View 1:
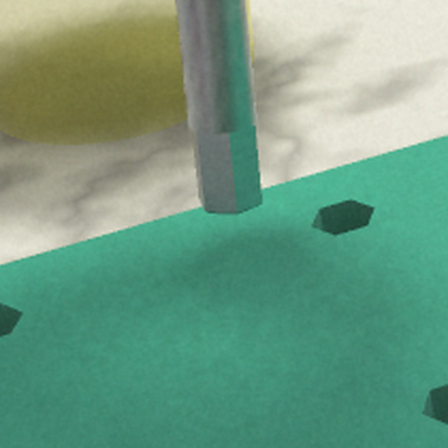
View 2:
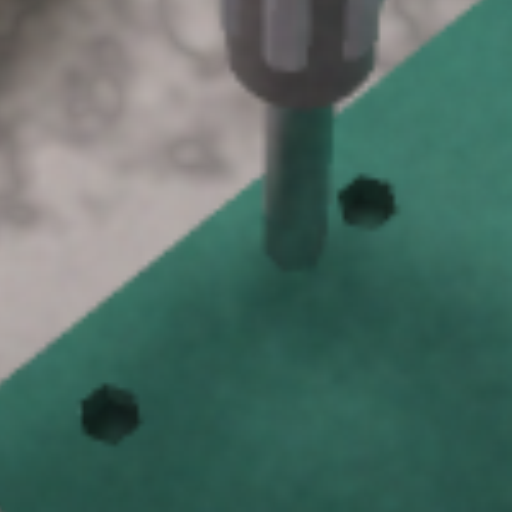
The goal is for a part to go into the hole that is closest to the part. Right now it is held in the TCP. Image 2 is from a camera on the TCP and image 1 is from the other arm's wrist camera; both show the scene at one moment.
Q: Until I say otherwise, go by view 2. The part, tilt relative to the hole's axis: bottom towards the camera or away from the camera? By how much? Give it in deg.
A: 11 deg towards
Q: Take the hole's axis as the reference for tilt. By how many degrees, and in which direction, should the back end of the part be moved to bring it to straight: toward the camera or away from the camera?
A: 11°, toward the camera
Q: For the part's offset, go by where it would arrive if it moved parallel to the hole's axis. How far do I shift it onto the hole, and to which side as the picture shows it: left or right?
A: 8.5 mm to the right
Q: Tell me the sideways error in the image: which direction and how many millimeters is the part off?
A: Left, 8.5 mm
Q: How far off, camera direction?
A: 9.0 mm too close to the camera.
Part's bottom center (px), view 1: (231, 204)
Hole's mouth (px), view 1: (343, 217)
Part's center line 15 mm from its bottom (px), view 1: (218, 80)
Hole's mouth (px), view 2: (367, 203)
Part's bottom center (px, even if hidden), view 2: (294, 249)
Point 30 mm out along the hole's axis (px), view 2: (377, 98)
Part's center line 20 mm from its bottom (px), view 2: (297, 153)
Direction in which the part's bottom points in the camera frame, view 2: [-0.07, 0.64, 0.76]
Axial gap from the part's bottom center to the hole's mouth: 6.1 mm
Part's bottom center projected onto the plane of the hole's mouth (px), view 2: (294, 267)
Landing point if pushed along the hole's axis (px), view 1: (241, 249)
